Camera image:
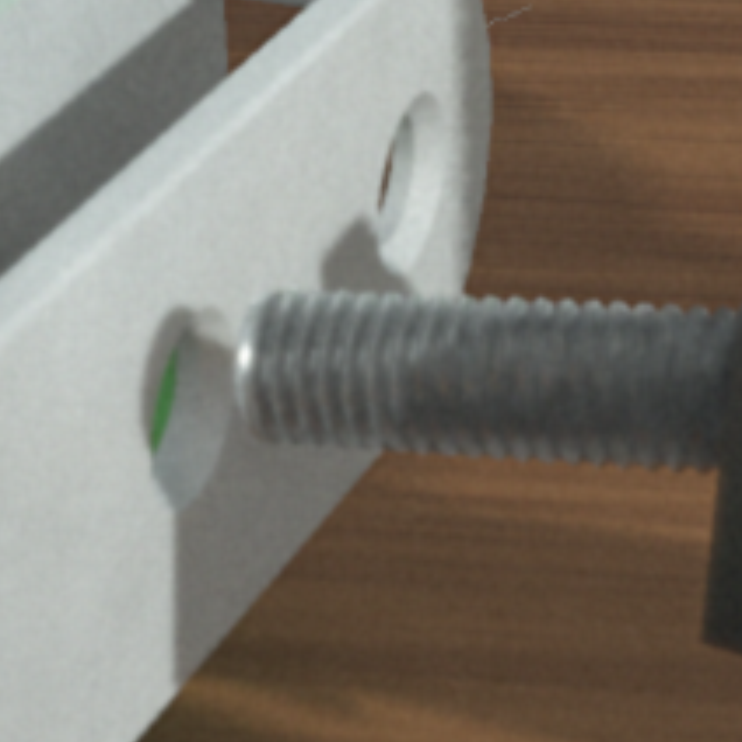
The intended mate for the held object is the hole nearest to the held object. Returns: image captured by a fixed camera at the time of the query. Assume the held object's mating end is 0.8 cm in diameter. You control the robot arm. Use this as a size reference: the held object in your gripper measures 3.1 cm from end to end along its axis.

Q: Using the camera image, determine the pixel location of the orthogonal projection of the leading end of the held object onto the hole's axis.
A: (310, 436)
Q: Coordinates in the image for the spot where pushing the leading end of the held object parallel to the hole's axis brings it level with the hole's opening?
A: (144, 338)
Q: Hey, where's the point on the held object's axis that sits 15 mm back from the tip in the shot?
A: (551, 381)
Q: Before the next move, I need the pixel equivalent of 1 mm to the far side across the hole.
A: 6.7
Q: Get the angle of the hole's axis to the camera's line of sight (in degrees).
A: 69
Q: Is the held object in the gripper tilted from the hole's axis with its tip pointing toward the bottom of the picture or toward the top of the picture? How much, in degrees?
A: 8° down
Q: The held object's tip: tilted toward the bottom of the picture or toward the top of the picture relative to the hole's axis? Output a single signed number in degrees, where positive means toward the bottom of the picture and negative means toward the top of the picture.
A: 8
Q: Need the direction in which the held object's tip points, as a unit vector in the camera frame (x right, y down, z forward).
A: [-0.85, -0.01, 0.53]
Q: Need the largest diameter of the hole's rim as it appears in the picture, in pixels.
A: 154
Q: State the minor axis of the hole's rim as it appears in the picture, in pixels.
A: 55
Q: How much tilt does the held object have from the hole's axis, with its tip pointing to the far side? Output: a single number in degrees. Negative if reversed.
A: 4
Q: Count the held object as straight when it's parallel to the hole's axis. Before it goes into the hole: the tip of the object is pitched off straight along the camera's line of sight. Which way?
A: Away from the lens
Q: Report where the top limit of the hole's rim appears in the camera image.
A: (209, 333)
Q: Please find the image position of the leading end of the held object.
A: (265, 364)
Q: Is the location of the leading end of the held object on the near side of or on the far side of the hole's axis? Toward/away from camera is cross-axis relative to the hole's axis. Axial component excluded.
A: near side
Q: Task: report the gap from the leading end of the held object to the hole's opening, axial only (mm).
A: 6.7
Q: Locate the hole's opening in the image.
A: (193, 409)
